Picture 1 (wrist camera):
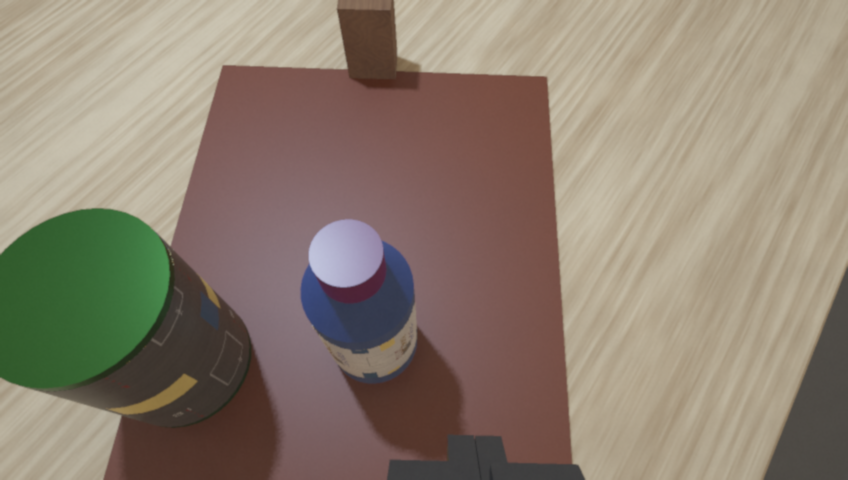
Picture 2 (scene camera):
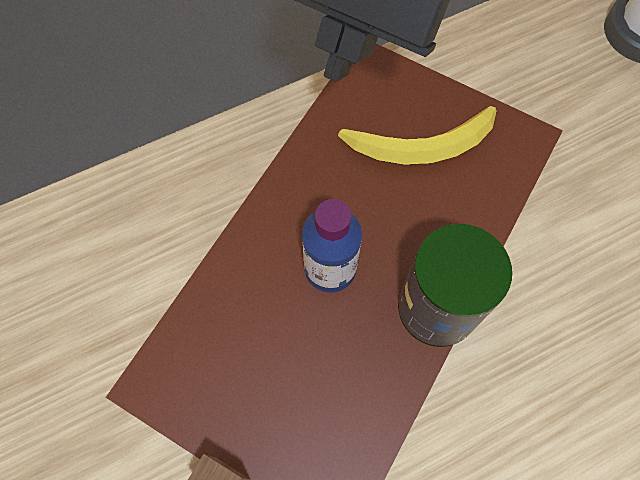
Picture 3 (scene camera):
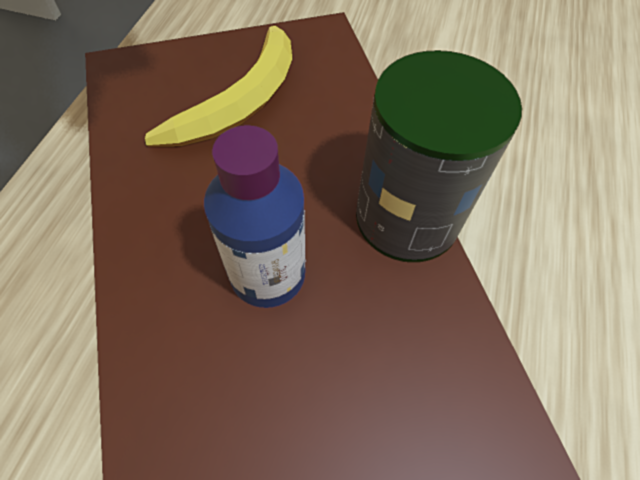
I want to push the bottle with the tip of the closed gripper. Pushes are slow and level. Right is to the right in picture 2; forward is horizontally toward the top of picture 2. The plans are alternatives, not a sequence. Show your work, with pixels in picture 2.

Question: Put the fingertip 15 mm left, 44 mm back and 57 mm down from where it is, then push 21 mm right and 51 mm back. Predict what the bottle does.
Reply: Center of mass: (331, 248)
Path: (315, 165) to (342, 223)
The push is 117 mm up, and the edge of the base is 25 mm past the center of mass.
Tipping takes table friction over about 0.2, and most tables have more.
Answer: It starts to tip over.

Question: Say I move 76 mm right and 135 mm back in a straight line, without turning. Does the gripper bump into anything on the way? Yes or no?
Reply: Path of the gripper's tip: (335, 76) to (452, 243)
Height above the table: 173 mm to 173 mm
Nothing is in the way.
Answer: No

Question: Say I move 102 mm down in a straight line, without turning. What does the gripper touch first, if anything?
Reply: Path of the gripper's tip: (335, 76) to (332, 146)
Height above the table: 173 mm to 72 mm
Nothing is in the way.
Answer: Nothing
